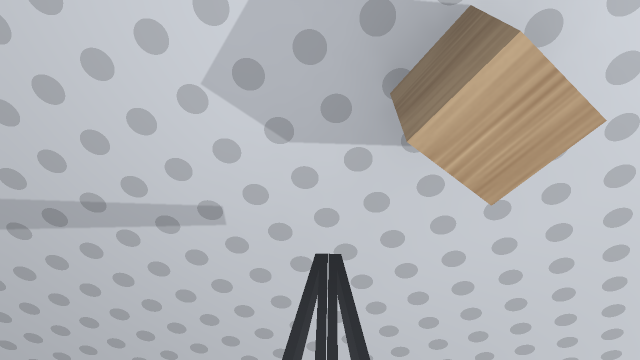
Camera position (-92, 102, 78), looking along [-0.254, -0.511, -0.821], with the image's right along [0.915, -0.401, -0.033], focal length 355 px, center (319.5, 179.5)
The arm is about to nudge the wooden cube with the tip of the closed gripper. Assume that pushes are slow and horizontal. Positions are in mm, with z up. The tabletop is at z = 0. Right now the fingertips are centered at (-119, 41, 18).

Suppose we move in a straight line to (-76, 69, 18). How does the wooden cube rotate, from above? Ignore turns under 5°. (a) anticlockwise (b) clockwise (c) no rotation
b
